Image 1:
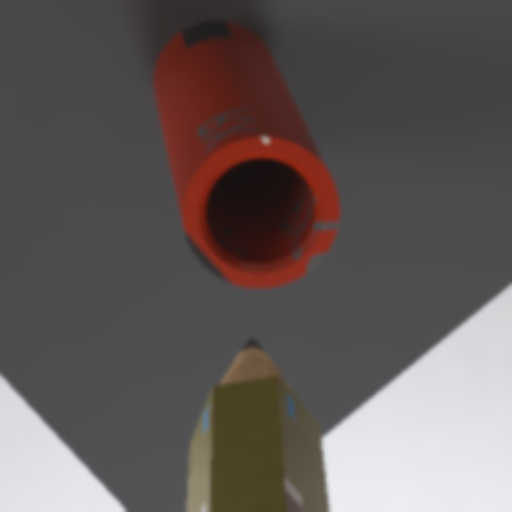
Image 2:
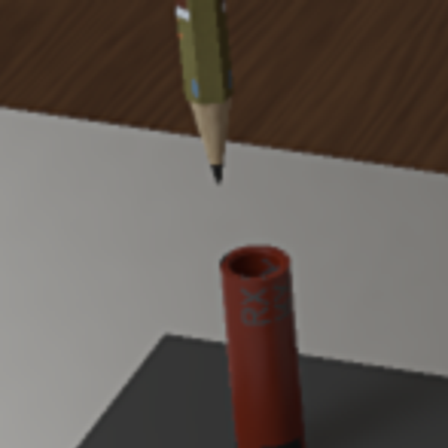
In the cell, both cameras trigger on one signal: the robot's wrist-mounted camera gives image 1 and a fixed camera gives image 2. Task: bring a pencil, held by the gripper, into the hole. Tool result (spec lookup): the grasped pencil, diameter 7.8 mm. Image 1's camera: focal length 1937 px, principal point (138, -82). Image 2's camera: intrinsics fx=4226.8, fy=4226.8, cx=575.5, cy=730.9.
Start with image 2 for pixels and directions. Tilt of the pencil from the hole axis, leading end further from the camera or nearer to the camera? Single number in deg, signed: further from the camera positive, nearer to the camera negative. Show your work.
If it were straight, the pencil would be seen about 61° from end-on
It's seen about 67° from end-on
Its rear end leans 67 - 61 = 6° further from the camera, so its leading end points nearer to the camera
So: -6
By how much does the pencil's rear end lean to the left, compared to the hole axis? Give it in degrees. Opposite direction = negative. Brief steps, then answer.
Leading end at (218, 183)
20 mm back along its center line: (207, 67)
If it were straight, that would be at (208, 72)
The difference has a component of 1.3 px to the left
At about 6.3 px/mm, that's 1.3 / 6.3 = 0.2 mm
Its rear end leans asin(0.2 / 20) = 1° that way, so its leading end points to the right
So: 1
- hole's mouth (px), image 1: (261, 213)
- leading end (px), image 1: (252, 344)
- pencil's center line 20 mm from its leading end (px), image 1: (256, 469)
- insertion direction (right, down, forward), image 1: [-0.05, -0.17, 0.98]
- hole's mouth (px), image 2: (255, 262)
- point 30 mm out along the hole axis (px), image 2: (240, 99)
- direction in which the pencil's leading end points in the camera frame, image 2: [0.05, 0.86, 0.51]
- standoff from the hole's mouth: 15.1 mm
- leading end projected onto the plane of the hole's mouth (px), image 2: (226, 264)
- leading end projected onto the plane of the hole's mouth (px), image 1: (230, 267)
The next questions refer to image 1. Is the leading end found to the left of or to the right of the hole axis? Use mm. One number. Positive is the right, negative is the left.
-3.3
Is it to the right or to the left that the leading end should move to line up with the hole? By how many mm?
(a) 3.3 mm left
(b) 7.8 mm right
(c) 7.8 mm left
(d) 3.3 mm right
d
